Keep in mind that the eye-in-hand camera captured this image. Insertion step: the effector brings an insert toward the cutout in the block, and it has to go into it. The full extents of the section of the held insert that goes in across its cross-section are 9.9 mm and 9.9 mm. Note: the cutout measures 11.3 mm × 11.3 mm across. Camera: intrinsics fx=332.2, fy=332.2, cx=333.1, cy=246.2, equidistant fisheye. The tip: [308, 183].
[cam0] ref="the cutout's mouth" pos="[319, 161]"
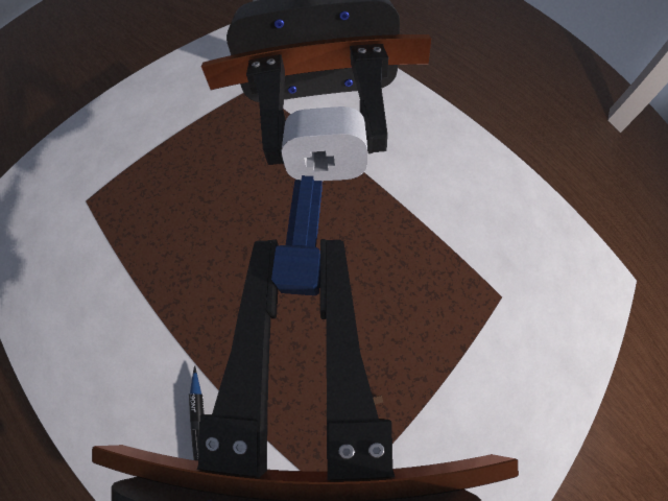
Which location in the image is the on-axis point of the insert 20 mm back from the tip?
[302, 232]
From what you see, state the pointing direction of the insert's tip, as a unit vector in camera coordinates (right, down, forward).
[0.07, -0.92, 0.38]
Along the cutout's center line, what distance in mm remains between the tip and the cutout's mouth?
9 mm
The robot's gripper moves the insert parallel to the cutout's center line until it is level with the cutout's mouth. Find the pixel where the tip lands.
[309, 164]
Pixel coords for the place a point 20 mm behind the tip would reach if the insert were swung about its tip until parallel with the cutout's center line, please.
[306, 229]
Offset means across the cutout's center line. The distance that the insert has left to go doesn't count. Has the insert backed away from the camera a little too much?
Yes
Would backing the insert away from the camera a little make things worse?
Yes
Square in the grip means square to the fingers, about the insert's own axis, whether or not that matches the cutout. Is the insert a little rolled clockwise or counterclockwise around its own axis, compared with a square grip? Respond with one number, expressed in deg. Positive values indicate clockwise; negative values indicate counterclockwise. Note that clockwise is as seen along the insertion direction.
-1
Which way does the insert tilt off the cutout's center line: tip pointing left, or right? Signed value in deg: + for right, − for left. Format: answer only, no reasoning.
4
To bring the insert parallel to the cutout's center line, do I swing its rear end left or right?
right
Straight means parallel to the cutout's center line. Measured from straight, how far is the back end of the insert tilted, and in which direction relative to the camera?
6°, away from the camera
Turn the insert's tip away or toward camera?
away
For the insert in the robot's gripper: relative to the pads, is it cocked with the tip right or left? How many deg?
5° right
